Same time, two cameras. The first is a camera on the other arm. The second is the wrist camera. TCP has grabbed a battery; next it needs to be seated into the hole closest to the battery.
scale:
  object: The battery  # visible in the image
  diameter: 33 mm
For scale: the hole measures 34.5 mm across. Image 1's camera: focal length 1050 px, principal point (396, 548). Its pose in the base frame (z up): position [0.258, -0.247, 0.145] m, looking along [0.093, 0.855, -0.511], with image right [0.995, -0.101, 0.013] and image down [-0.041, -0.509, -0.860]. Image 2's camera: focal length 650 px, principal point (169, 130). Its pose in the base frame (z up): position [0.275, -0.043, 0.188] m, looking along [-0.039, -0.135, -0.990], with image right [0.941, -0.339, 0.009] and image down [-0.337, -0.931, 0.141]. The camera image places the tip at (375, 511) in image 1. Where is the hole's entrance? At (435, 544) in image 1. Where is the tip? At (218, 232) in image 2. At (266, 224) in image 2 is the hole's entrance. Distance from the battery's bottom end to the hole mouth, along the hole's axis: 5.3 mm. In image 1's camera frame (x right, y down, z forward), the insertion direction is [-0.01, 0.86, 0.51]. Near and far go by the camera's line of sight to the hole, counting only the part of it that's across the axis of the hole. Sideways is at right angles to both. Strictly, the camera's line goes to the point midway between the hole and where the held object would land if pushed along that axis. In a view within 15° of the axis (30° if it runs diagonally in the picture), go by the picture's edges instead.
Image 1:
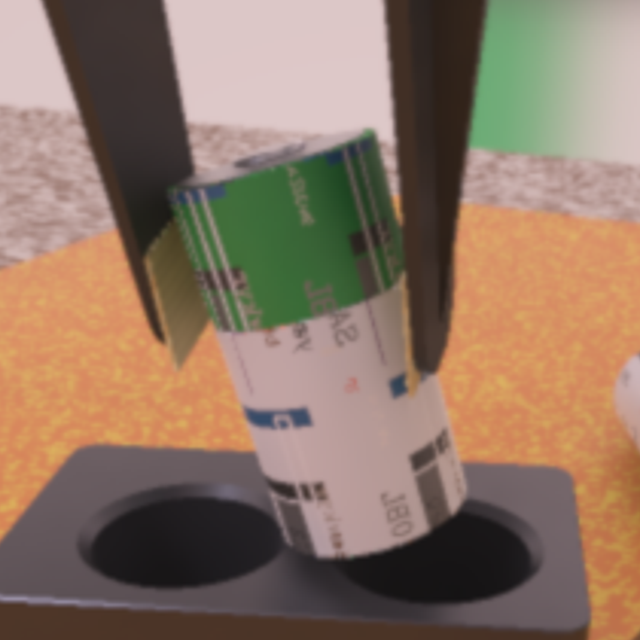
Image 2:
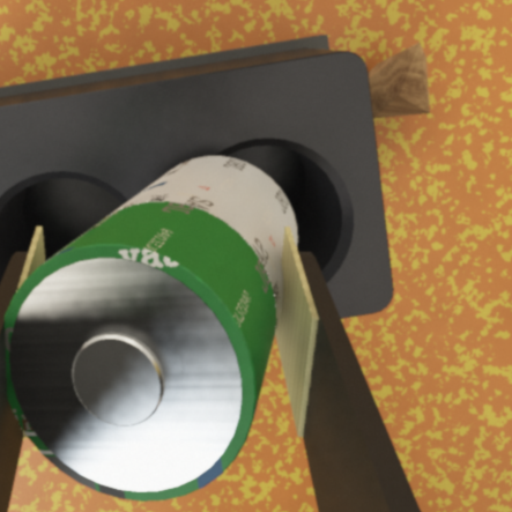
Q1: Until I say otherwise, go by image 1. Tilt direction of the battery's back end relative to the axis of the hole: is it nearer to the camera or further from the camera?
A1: Further
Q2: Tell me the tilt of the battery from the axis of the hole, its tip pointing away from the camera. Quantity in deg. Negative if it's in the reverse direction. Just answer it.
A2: -3.7
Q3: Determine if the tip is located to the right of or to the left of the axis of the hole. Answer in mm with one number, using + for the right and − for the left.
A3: -10.7
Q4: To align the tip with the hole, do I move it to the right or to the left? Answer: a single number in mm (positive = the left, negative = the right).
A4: -10.7
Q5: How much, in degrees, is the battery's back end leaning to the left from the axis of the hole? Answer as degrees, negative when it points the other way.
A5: +15.5
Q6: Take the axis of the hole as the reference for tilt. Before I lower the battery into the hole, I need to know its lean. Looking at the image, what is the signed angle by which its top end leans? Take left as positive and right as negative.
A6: 15.5°
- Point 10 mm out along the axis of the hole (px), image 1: (437, 495)
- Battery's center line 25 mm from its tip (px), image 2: (190, 273)
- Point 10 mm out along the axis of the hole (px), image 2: (273, 238)
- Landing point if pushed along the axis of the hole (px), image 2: (216, 225)
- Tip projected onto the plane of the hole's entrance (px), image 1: (375, 537)
